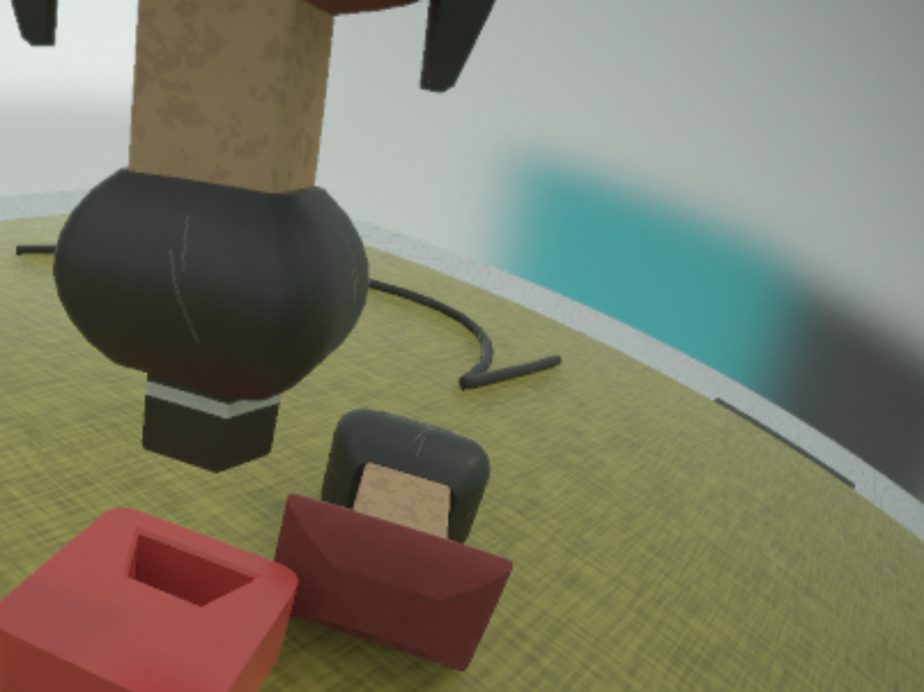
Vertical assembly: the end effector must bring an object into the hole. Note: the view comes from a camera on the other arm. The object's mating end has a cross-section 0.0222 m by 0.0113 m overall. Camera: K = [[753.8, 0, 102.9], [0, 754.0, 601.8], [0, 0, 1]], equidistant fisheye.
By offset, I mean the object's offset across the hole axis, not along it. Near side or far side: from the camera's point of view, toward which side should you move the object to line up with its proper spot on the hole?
Far side
